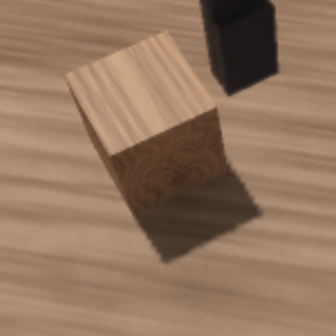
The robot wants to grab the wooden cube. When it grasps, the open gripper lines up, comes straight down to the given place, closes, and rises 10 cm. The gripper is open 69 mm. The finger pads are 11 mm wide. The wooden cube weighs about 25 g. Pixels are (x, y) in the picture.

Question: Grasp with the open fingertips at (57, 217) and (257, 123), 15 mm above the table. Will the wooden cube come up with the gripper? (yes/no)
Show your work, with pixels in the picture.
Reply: Way in: clear.
The fingers overlap it by 20 mm from their tips.
Width at the pads: 34 mm
Once gripped, the pads press on it head-on.
Weight: about 25 g
Center of mass: (149, 125), 16 mm horizontally from the middle of where it's gripped
The pads can hold that.
Answer: yes
